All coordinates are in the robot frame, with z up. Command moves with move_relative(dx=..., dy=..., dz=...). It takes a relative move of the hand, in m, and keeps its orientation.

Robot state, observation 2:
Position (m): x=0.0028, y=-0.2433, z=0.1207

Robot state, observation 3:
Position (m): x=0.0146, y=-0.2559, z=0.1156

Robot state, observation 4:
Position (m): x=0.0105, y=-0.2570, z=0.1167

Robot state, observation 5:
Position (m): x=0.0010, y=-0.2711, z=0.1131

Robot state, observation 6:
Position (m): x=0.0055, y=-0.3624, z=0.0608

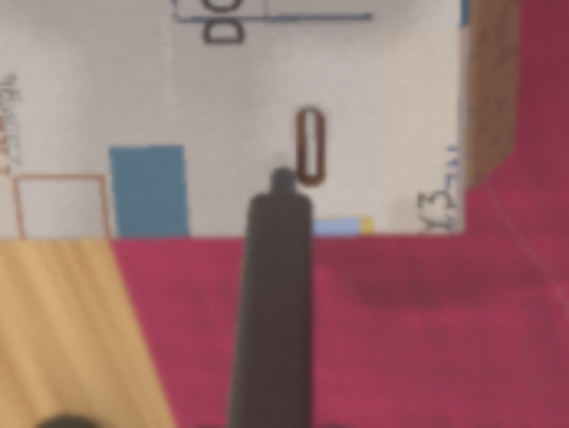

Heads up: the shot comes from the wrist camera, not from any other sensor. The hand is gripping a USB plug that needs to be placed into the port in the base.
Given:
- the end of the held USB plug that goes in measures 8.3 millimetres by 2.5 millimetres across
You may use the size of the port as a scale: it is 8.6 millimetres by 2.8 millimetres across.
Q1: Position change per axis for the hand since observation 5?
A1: x=0.0045, y=-0.0913, z=-0.0523
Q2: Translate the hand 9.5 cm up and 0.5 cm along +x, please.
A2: move_relative(dx=0.0050, dy=0.0000, dz=0.0950)
